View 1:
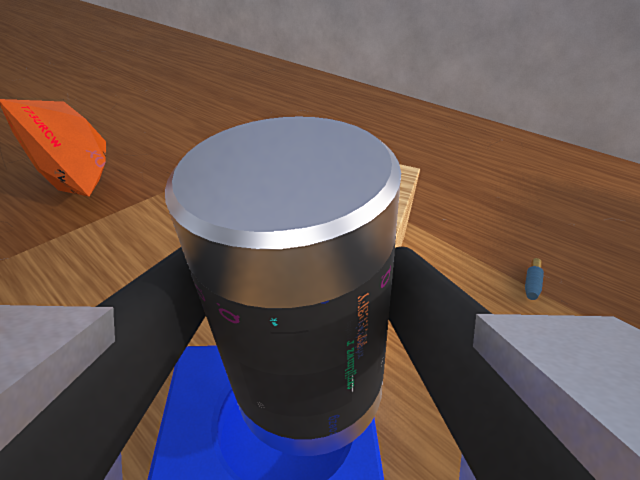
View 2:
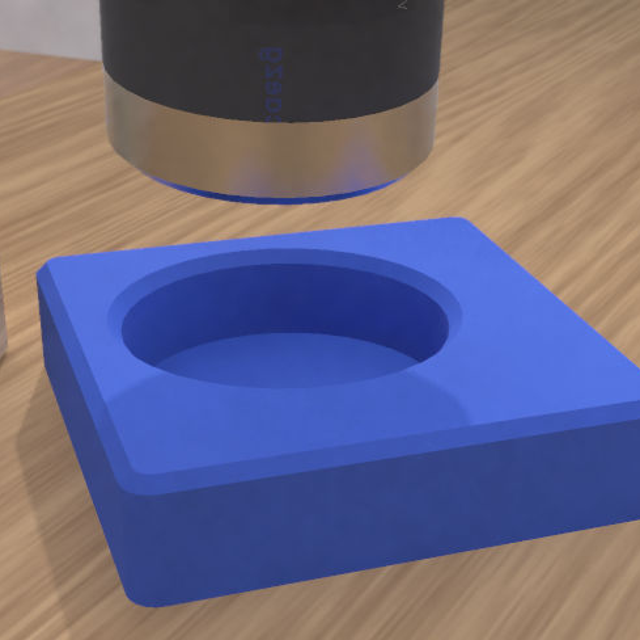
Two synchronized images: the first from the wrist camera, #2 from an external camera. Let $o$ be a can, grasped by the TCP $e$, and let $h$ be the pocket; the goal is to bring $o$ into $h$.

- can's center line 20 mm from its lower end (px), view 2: [273, 13]
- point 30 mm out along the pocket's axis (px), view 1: [283, 373]
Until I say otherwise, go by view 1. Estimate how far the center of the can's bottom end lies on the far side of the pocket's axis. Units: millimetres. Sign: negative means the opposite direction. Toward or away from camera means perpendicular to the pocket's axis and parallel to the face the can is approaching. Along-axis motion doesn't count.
-0.3
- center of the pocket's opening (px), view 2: [286, 311]
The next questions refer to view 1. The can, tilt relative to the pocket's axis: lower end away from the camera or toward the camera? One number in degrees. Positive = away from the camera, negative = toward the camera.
0
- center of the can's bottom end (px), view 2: [272, 142]
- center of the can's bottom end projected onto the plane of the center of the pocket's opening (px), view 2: [275, 289]
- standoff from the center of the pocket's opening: 24.3 mm
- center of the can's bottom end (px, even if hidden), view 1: [309, 383]
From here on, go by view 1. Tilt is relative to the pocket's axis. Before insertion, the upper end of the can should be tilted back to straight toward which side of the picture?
Right
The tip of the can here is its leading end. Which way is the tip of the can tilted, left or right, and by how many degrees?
Right, 6 degrees
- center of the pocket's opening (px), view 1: [284, 416]
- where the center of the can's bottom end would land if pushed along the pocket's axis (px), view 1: [307, 417]
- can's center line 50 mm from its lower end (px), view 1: [297, 283]
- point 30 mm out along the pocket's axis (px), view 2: [284, 122]
